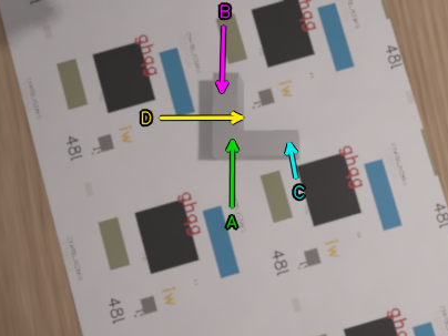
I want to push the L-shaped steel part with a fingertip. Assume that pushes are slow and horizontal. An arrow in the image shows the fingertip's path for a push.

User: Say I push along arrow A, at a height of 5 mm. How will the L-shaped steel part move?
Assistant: It slides, and turns clockwise by about 30° (seen from above).

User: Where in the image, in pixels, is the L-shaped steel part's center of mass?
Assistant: [245, 129]

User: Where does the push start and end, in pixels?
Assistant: From [232, 206] to [232, 141]
